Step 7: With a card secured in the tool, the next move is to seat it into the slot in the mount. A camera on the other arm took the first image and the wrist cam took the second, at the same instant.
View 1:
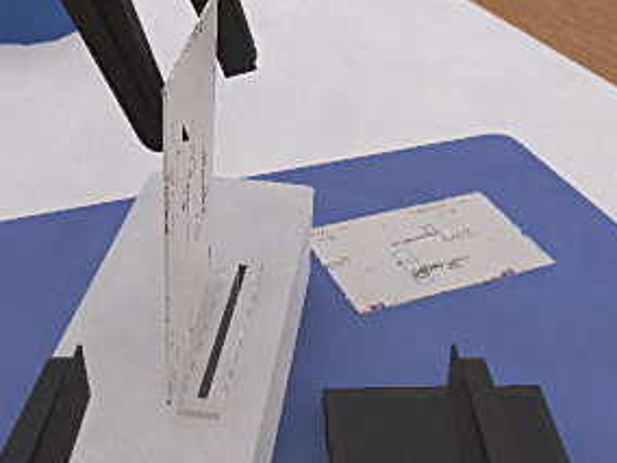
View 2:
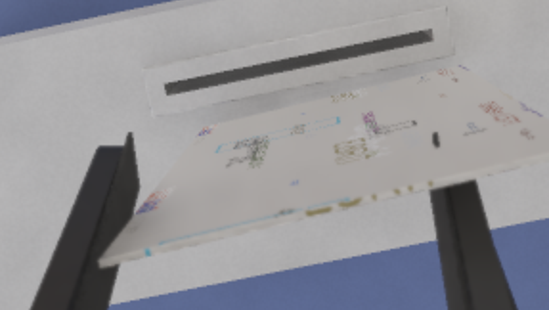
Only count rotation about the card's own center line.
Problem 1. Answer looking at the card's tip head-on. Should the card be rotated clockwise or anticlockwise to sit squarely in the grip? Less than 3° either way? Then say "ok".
Anticlockwise
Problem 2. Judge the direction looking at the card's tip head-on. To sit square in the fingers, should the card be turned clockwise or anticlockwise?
Anticlockwise
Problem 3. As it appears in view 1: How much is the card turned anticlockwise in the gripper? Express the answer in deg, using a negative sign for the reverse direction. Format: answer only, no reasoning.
14
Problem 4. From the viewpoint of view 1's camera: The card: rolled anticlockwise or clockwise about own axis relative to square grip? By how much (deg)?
14° anticlockwise
